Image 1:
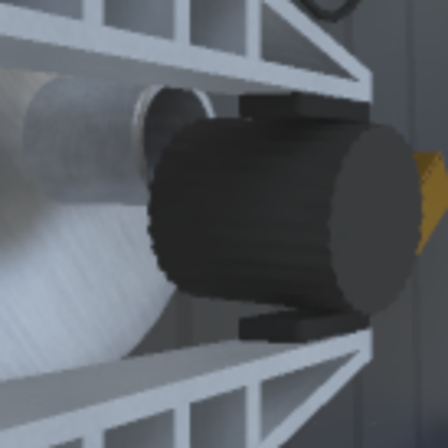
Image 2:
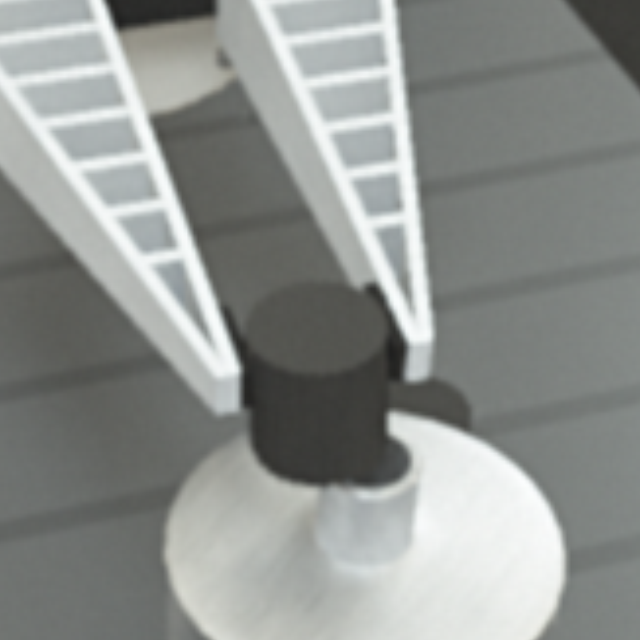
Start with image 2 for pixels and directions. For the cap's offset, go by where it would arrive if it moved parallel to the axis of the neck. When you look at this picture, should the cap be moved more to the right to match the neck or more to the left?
right
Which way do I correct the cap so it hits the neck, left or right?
right
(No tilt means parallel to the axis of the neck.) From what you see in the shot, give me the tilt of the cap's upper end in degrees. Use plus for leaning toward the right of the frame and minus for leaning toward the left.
-3°
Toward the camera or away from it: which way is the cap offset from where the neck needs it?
Toward
